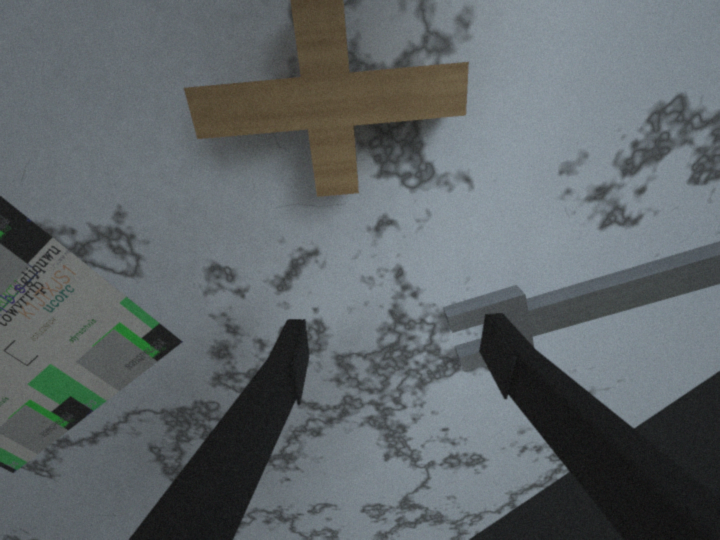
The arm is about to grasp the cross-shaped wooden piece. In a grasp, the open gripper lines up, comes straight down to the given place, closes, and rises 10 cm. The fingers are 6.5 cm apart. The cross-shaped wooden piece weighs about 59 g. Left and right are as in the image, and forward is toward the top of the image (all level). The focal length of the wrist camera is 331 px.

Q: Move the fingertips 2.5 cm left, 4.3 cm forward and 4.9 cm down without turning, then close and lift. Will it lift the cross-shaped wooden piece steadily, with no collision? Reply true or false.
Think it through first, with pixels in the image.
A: Open fingertips: [260, 194] and [404, 190]
Their height above the table: 2.8 cm
Way in: clear.
The fingers overlap it by 0.5 cm from their tips.
Width at the pads: 1.8 cm
Once gripped, the pads press on it head-on.
Weight: about 59 g
Center of mass: [330, 103], 3.3 cm horizontally from the middle of where it's gripped
The pads can hold that.
Answer: true

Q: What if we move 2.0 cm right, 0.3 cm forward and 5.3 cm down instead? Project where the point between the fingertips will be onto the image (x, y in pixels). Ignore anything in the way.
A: [421, 268]

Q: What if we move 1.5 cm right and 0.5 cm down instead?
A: [432, 326]

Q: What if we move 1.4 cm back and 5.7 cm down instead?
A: [382, 294]

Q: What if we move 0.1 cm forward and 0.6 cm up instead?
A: [396, 343]

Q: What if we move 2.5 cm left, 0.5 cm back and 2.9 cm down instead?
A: [332, 306]

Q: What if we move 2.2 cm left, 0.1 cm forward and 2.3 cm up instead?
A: [331, 378]

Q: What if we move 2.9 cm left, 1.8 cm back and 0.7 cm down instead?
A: [322, 362]
